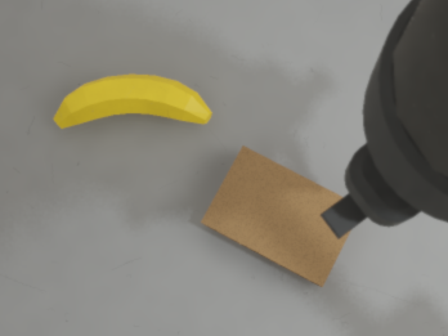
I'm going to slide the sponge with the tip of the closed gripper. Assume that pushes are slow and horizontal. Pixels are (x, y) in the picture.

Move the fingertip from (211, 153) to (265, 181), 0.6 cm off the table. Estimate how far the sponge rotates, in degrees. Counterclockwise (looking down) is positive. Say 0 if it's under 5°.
-15
